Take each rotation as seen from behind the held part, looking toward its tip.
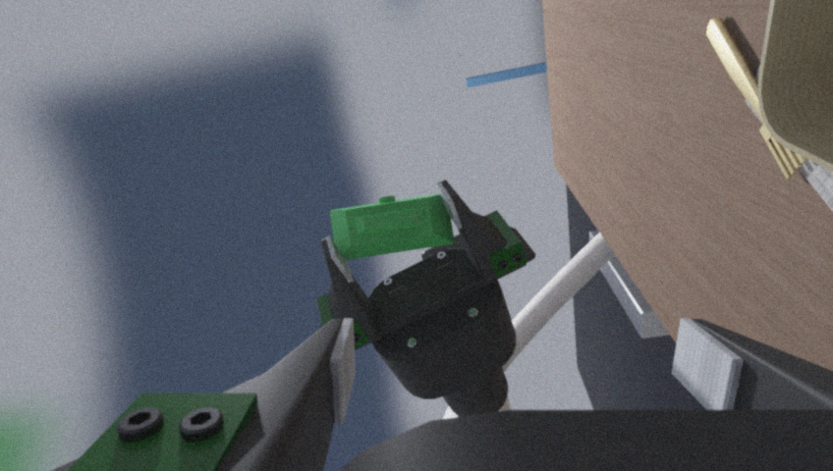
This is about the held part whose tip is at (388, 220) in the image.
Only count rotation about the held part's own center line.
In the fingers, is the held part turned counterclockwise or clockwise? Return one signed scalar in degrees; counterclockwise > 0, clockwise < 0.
18
